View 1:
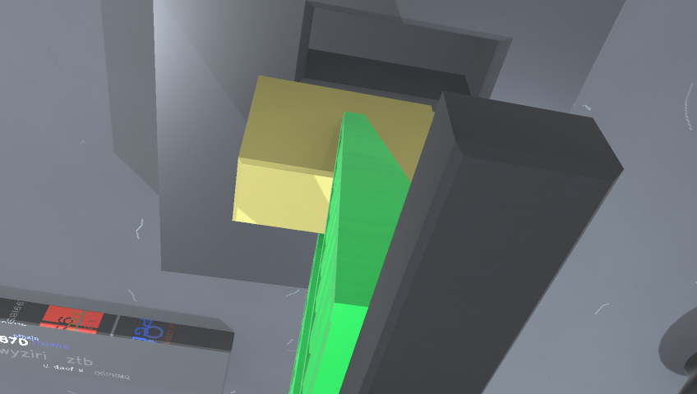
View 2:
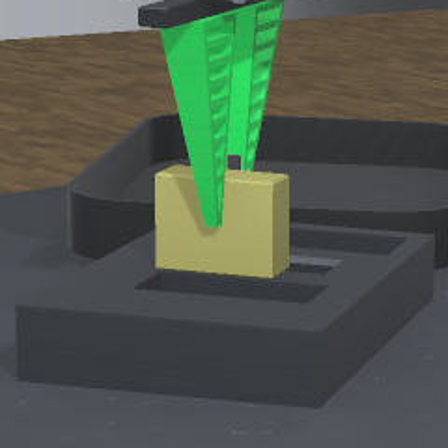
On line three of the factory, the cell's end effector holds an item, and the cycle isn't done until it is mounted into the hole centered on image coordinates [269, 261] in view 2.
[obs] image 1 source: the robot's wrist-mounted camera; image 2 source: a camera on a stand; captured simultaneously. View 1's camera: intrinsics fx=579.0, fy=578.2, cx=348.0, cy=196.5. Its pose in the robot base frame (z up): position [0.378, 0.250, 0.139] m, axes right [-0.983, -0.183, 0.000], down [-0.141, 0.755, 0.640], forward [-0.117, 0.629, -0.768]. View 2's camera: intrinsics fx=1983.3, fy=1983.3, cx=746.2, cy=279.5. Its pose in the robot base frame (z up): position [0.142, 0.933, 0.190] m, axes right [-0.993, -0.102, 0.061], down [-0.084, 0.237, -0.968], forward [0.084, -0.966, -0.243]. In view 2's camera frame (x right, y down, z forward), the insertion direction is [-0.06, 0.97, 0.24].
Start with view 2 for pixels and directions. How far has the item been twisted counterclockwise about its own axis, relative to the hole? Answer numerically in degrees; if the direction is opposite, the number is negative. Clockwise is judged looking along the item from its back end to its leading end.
-1
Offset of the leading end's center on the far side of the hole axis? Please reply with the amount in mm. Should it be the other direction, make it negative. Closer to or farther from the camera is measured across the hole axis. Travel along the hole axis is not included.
-11.5
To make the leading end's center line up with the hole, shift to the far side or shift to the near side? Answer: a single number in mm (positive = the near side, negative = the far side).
-11.5
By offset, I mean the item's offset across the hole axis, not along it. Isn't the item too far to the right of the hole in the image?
No
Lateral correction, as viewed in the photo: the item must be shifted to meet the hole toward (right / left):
Right
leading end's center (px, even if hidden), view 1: (340, 118)
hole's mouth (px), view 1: (399, 63)
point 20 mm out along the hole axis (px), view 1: (406, 112)
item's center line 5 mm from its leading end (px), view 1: (339, 130)
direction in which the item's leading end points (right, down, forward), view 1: [0.00, -0.64, 0.77]
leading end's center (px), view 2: (223, 269)
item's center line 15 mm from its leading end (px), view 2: (222, 224)
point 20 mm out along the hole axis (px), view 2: (270, 203)
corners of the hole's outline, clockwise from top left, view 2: (202, 262), (220, 251), (335, 260), (320, 272)
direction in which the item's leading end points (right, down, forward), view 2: [-0.06, 0.97, 0.24]
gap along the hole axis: 0.2 mm
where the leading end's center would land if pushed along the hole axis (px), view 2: (223, 269)
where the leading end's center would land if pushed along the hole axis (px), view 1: (340, 117)
